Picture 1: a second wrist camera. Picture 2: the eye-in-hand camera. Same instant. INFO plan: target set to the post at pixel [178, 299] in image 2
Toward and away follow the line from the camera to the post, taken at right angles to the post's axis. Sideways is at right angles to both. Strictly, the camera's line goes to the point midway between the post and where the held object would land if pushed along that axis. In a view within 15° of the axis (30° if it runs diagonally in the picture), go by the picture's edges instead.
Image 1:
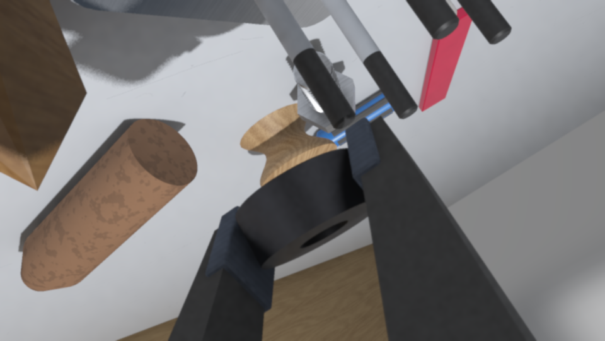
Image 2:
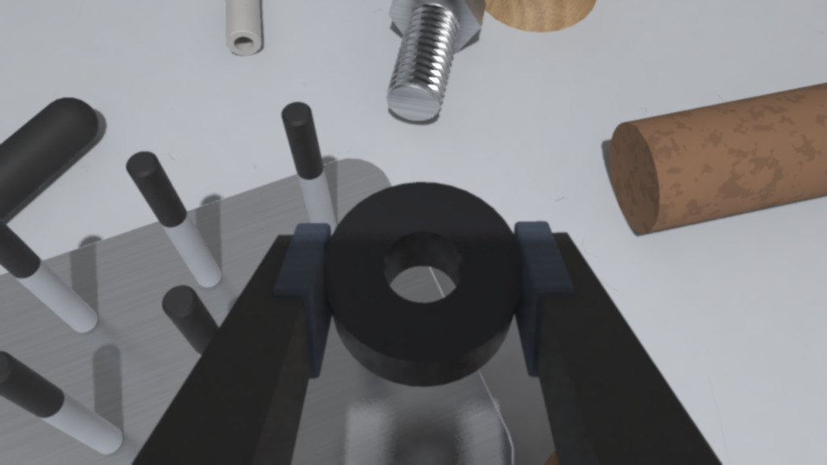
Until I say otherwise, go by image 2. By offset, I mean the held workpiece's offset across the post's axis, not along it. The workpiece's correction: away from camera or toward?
Away from the camera.
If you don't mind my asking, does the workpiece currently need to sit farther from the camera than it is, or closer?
farther
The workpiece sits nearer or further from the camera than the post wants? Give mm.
Nearer, 21.1 mm.
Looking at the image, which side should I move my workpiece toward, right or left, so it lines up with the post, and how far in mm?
Left, 37.4 mm
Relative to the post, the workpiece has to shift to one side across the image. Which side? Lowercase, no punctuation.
left
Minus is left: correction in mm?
-37.4 mm
